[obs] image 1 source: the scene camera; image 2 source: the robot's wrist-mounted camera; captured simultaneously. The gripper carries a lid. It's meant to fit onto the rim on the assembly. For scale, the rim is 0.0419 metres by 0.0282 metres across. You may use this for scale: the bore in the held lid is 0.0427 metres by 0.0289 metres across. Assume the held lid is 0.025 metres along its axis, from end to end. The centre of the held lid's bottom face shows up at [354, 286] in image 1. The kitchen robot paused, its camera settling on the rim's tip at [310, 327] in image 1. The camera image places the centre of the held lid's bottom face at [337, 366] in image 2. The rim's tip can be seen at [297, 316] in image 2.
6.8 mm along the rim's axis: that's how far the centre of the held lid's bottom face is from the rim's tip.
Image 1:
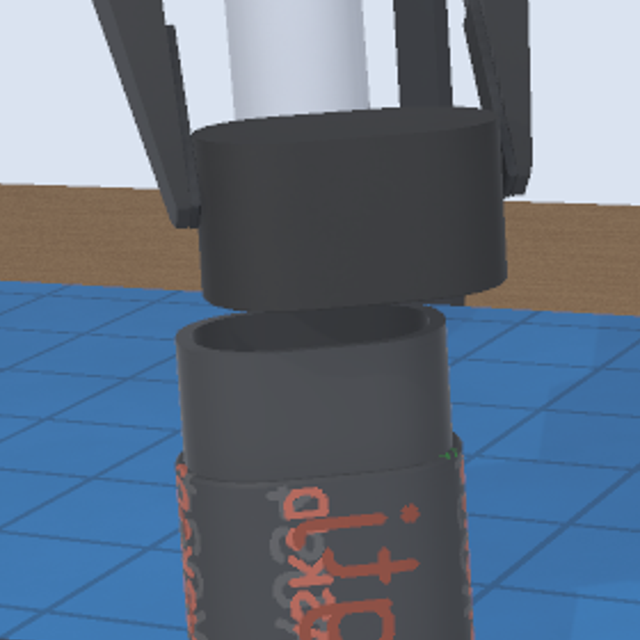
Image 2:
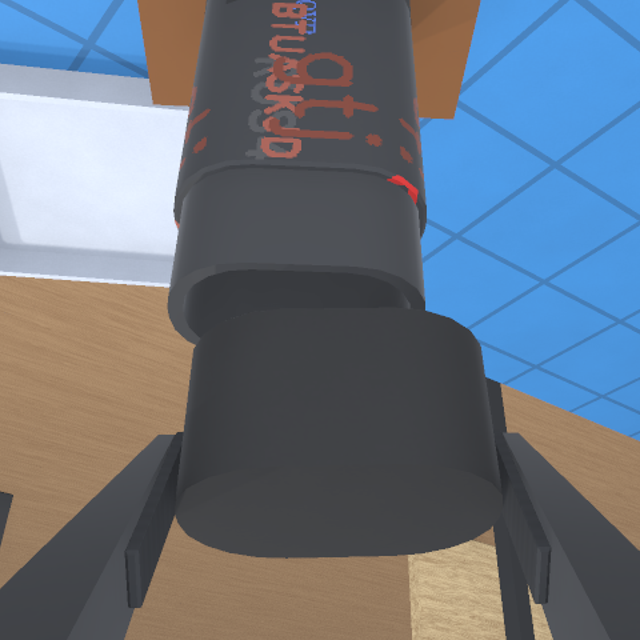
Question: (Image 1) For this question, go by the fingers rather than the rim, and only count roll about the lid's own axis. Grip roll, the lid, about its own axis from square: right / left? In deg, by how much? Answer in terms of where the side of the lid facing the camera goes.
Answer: 0 deg
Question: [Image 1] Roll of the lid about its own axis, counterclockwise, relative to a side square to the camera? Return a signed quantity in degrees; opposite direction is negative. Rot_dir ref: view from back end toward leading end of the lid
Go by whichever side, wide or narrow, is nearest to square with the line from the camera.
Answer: 10
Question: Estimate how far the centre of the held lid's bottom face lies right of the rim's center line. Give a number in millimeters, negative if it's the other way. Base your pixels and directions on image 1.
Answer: 7.2
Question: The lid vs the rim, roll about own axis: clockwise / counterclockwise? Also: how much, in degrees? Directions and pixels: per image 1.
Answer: Counterclockwise, 3 deg
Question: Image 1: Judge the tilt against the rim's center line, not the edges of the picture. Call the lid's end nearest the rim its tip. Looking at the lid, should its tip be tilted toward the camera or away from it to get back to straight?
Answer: away
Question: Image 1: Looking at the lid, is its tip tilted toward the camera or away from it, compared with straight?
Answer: toward
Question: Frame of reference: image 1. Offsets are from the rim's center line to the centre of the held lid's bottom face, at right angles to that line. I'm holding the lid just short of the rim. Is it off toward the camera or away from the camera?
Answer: It's off toward the camera.
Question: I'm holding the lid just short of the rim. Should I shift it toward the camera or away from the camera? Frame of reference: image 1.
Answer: I should shift it away from the camera.
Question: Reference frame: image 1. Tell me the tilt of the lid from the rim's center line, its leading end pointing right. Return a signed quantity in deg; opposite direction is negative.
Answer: 0
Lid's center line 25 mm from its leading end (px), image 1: [345, 124]
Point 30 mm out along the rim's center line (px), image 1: [297, 136]
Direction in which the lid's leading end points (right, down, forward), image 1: [0.06, 0.99, 0.10]
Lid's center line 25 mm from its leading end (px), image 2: [339, 515]
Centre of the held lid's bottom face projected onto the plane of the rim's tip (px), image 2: [338, 330]
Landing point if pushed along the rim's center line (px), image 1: [357, 329]
